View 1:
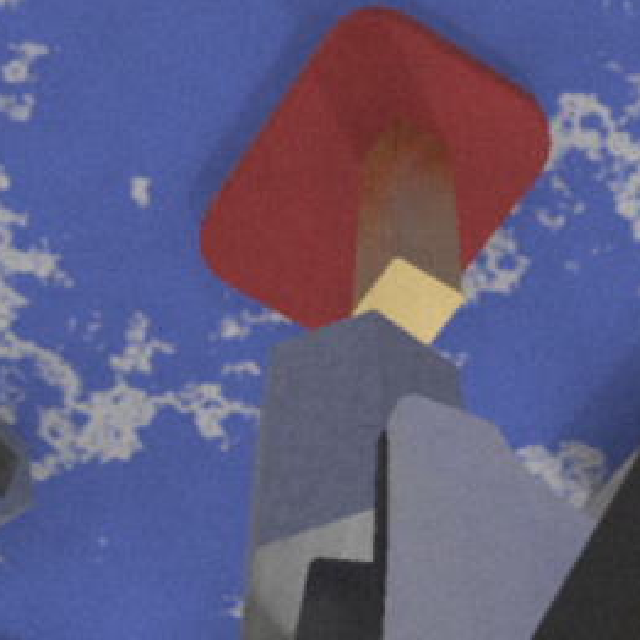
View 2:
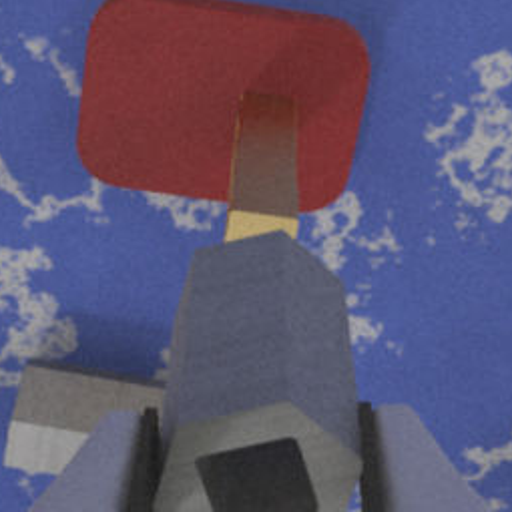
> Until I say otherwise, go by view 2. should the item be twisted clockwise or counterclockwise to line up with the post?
clockwise

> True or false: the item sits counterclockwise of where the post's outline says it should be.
True.

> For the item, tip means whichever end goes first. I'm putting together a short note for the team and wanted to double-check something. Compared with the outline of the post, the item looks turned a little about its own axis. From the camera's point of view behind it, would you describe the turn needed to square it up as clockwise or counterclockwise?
Clockwise

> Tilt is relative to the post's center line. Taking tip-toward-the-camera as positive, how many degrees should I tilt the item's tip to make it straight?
-2 degrees

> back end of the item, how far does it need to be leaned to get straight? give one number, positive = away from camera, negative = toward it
-2°

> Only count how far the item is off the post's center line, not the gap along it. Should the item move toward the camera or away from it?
away

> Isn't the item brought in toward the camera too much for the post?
Yes
